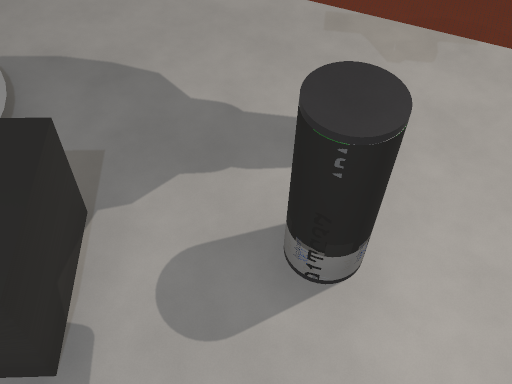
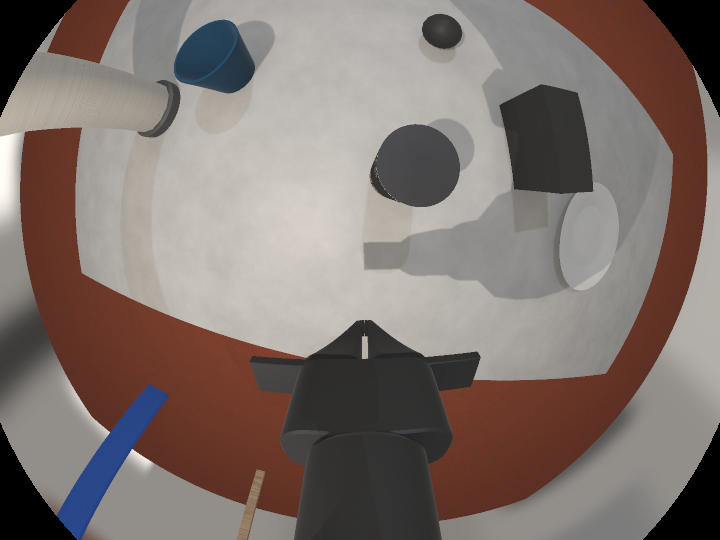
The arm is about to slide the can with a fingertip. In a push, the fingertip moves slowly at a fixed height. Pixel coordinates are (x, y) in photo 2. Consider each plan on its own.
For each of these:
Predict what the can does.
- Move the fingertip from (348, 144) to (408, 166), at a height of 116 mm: It starts to tip over.
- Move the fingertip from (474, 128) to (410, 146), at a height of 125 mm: It starts to tip over.
